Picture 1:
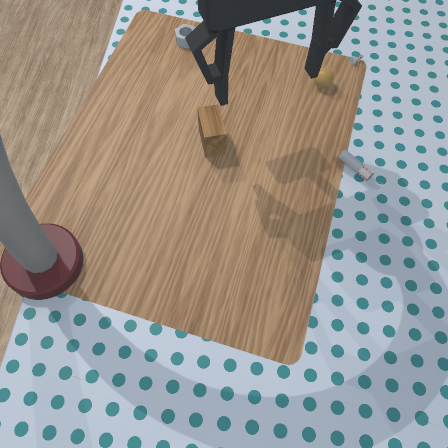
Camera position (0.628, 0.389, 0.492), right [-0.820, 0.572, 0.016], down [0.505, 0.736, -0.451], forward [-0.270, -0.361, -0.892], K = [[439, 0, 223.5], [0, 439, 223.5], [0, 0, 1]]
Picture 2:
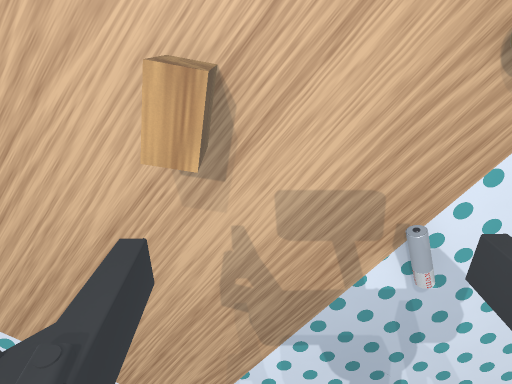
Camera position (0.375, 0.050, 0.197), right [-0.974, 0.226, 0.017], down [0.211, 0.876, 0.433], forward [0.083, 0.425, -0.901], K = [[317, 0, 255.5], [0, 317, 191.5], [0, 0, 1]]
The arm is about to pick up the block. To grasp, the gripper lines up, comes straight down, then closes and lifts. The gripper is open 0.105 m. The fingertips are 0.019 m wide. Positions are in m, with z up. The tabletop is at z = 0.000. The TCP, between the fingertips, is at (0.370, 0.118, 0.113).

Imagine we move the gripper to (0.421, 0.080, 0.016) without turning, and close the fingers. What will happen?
It's held firmly, and lifts cleanly.

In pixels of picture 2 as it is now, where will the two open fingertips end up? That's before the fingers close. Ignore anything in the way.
(88, 117) and (275, 116)

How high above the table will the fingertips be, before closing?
0.016 m

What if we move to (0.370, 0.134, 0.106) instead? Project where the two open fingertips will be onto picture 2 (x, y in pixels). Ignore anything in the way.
(172, 284) and (457, 280)

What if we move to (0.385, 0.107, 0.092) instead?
(118, 212) and (397, 209)

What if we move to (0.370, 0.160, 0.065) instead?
(207, 266) and (408, 263)

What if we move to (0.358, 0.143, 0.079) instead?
(219, 251) and (449, 248)

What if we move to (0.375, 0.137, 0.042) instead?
(191, 210) and (380, 207)

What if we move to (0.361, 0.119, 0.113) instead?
(178, 260) and (500, 256)

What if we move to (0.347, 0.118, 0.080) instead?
(226, 200) and (478, 197)
